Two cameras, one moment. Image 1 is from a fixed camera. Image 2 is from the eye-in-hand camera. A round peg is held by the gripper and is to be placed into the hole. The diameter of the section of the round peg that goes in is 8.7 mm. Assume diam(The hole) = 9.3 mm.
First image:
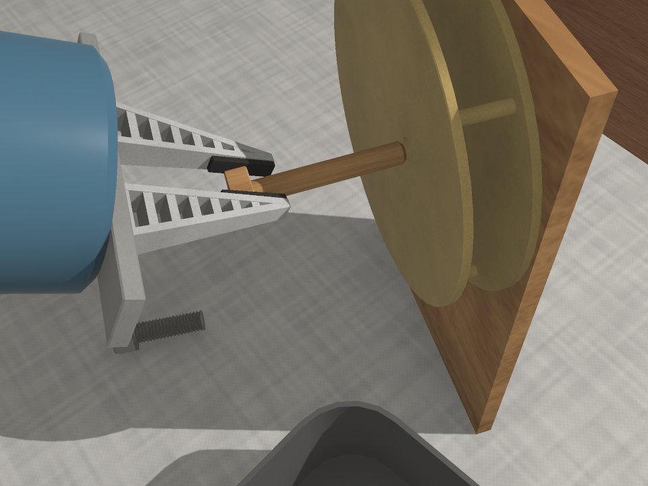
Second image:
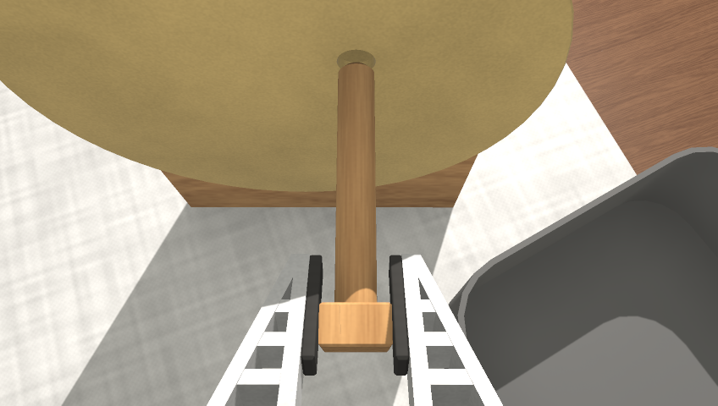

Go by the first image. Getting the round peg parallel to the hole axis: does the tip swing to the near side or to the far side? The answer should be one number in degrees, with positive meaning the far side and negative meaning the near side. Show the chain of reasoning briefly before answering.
If it were straight, the round peg would be seen about 74° from end-on
It's seen about 75° from end-on
Its tail end leans 75 - 74 = 1° to the far side, so its tip points to the near side
So: 1

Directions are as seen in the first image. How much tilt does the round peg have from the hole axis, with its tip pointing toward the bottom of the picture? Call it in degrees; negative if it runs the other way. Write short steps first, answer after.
Tip at (403, 151)
50 mm back along its center line: (272, 187)
If it were straight, that would be at (272, 185)
The difference has a component of 2.0 px toward the bottom of the picture
At about 2.81 px/mm, that's 2.0 / 2.81 = 0.7 mm
Its tail end leans asin(0.7 / 50) = 1° that way, so its tip points toward the top of the picture
So: -1
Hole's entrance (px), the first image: (407, 149)
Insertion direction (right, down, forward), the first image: [0.95, -0.26, 0.15]
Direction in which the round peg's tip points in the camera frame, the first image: [0.95, -0.27, 0.14]
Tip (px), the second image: (356, 69)
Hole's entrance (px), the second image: (356, 61)
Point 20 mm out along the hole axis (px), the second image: (355, 135)
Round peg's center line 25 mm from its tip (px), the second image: (356, 163)
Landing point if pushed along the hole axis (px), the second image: (356, 64)
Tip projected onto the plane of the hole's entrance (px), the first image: (407, 150)
